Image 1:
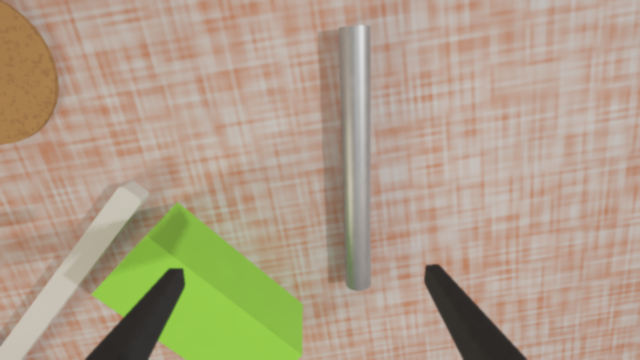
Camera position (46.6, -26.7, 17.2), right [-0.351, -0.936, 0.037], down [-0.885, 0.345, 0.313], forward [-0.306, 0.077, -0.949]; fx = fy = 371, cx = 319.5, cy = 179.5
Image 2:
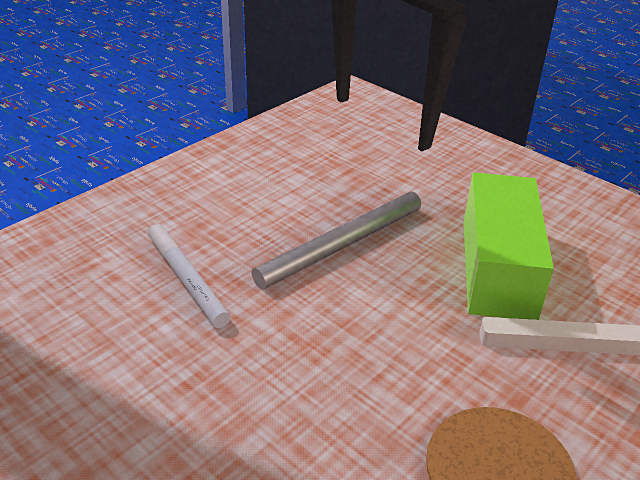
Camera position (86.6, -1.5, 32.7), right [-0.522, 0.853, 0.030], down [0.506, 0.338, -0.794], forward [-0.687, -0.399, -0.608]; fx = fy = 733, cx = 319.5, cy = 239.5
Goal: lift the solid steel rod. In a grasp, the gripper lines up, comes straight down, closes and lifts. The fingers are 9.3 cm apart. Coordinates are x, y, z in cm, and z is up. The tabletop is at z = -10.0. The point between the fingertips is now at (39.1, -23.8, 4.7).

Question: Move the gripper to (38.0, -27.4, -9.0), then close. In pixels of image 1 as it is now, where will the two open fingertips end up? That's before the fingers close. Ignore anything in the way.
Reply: (293, 169) and (418, 168)

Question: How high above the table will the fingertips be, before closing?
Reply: 1.0 cm

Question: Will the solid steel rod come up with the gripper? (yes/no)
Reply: yes

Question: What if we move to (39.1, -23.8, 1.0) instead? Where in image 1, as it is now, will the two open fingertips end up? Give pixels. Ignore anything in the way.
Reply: (208, 233) and (401, 231)

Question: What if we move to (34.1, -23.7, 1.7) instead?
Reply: (246, 325) and (430, 322)

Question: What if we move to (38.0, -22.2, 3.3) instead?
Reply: (172, 292) and (386, 289)

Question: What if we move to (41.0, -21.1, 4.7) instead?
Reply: (96, 259) and (344, 256)
